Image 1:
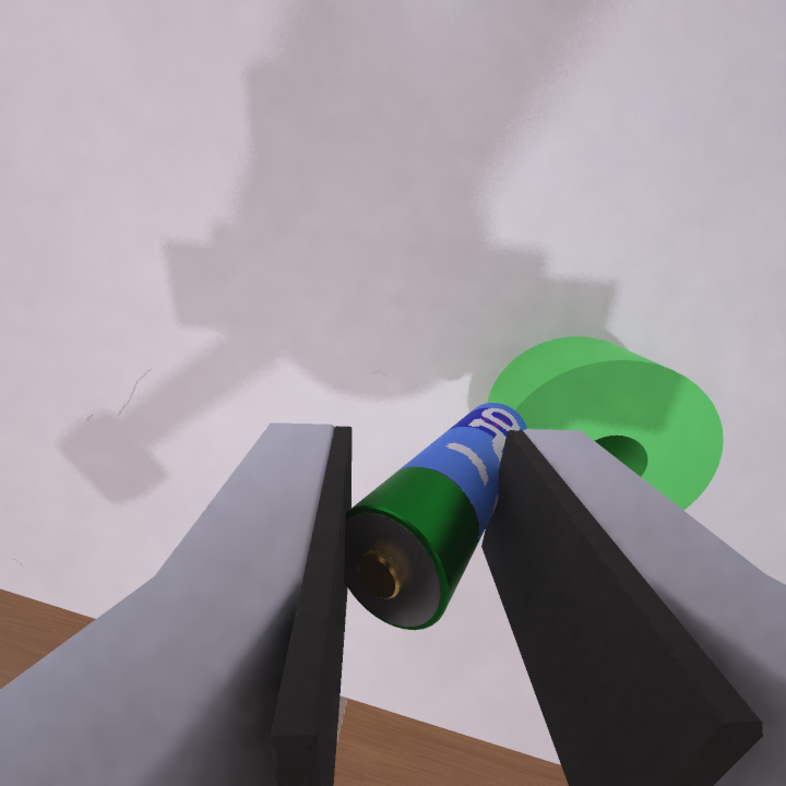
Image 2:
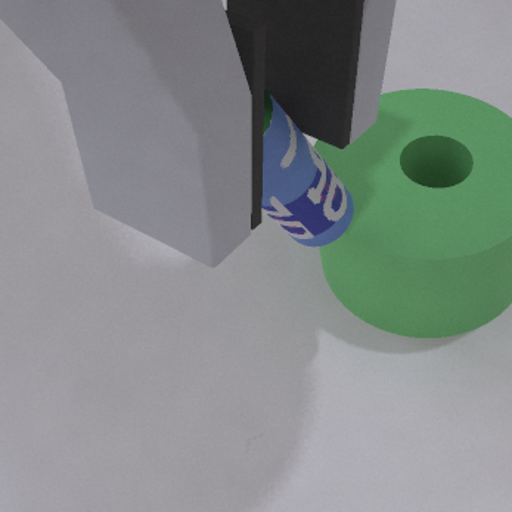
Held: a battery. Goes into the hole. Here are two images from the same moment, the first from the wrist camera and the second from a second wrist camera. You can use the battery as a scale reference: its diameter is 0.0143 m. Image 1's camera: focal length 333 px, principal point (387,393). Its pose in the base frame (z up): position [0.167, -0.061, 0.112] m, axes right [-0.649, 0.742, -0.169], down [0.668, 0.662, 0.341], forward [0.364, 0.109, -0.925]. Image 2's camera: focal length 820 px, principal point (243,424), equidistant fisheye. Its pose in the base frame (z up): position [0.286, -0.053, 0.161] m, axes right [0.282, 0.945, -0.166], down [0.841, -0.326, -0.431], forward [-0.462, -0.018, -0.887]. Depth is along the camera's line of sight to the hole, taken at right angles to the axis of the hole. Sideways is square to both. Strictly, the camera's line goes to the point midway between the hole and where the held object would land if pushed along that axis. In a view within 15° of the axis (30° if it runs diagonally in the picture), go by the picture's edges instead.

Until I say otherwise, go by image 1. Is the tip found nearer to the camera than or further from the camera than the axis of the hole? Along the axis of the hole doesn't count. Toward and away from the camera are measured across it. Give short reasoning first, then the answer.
Image 1: tip at (495,432), hole at (611,463)
Image 2: tip at (319,213), hole at (436,160)
Let g be the gap along the axis, d the offset away from image 1's camera, and s the offset to the right in image 1
s ≈ -19.2 mm
In image 1 it looks -17.4 mm out along the axis: 0.61 g + 0.78 d + 0.12 s = -17.4
In image 2 it looks -22.2 mm across the axis (right is positive): 0.98 d - 0.21 s = -22.2
Solving: g = 9.5 mm, d = -26.8 mm
=> Nearer
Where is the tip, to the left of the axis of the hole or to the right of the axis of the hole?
Left
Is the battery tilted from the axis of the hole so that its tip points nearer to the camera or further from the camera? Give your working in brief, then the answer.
Tip at (495,432)
50 mm back along its center line: (383,570)
If it were straight, that would be at (564,672)
The difference has a component of 123.8 px nearer to the camera
At about 8.51 px/mm, that's 123.8 / 8.51 = 14.5 mm
Its tail end leans asin(14.5 / 50) = 17° that way, so its tip points further from the camera
=> Further
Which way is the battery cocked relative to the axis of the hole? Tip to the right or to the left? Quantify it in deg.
Right, 13°
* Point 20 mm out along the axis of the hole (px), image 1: (657,517)
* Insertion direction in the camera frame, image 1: [0.17, -0.34, 0.92]
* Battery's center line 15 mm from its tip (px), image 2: (289,181)
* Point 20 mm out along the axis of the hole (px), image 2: (437,92)
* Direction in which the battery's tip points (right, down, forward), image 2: [0.43, 0.16, 0.89]
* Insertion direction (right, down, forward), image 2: [0.17, 0.43, 0.89]
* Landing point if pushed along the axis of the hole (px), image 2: (323,243)
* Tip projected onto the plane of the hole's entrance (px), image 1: (490,415)
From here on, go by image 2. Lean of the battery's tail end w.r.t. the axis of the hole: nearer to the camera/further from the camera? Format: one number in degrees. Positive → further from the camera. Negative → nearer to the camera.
-16
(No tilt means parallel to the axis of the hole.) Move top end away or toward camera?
away
